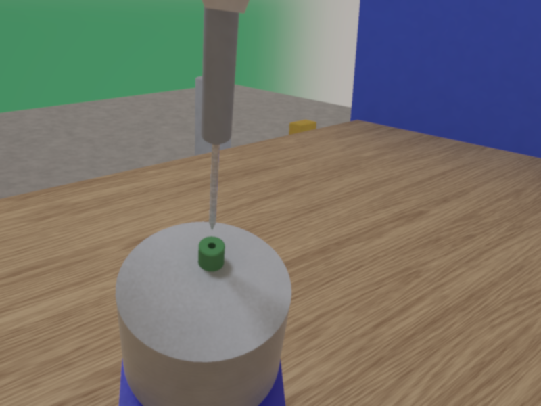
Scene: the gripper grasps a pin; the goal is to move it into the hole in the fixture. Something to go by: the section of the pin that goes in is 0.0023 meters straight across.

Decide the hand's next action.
It's lined up and straight, so guide it straight in.
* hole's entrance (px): [211, 245]
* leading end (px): [212, 229]
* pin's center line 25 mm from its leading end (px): [214, 174]
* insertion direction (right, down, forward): [-0.09, 0.70, 0.71]
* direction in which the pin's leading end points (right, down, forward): [-0.09, 0.70, 0.71]
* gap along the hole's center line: 8 mm
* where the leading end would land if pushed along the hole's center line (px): [211, 245]
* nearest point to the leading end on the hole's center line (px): [212, 229]
